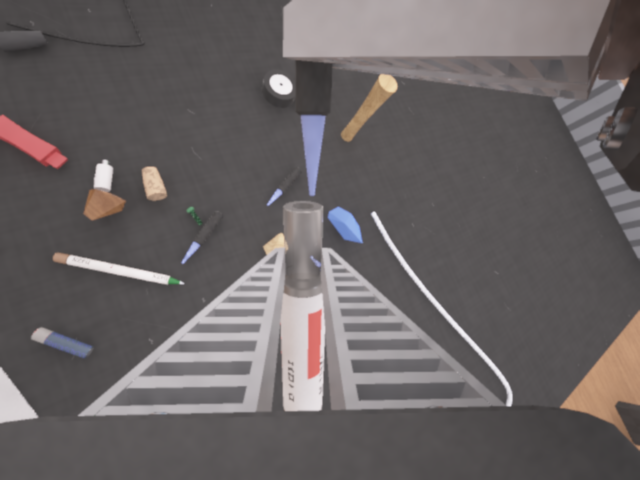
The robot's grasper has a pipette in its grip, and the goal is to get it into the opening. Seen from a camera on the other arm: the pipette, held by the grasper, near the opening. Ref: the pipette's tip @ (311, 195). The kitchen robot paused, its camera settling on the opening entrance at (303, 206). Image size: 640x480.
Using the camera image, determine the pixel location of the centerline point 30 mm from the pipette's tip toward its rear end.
(313, 98)
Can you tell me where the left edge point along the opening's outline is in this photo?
(292, 205)
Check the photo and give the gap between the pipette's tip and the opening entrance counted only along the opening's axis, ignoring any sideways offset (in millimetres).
4.7 mm
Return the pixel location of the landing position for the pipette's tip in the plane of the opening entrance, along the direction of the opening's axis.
(311, 208)
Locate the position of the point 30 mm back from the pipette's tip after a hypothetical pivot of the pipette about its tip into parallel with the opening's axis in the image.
(313, 98)
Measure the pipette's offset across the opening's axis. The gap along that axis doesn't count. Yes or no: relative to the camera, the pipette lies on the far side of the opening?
No
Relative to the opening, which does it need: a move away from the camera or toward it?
away
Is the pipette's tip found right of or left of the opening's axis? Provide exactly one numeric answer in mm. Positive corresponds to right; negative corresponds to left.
3.0
